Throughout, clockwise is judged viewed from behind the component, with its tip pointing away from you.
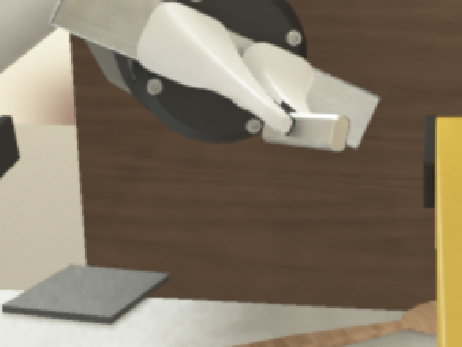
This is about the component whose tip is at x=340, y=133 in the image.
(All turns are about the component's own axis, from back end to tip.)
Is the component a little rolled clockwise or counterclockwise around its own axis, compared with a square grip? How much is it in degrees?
Clockwise, 9 degrees
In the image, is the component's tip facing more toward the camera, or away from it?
Toward
